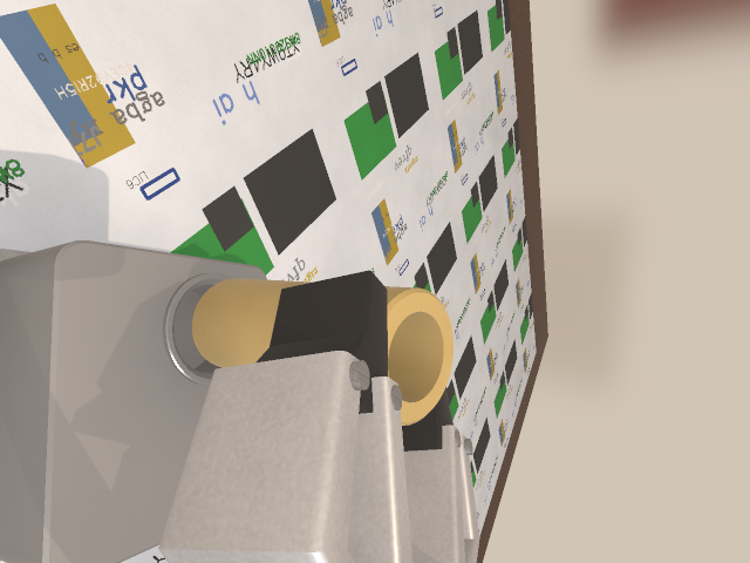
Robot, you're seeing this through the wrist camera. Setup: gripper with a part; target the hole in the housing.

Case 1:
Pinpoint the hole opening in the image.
(216, 328)
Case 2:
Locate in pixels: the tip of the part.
(235, 323)
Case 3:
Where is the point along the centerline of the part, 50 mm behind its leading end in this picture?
(328, 340)
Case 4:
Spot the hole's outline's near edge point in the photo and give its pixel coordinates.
(177, 331)
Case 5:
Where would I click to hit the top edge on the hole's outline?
(214, 284)
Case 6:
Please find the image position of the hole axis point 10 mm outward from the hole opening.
(236, 326)
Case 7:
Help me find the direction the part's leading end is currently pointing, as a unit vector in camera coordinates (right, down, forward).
[-0.73, -0.03, 0.68]
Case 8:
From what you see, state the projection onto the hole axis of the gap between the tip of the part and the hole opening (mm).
8.3 mm
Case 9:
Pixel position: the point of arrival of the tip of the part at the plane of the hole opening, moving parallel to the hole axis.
(219, 324)
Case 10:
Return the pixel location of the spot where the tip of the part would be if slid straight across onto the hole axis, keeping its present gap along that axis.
(232, 327)
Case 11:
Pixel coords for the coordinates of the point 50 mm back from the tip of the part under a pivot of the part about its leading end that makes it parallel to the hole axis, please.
(353, 314)
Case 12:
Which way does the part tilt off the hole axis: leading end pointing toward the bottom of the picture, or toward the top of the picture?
Up
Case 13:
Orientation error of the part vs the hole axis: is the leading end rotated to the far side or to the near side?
Far side
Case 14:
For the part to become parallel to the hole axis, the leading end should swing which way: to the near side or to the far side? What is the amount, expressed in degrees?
Near side, 13 deg
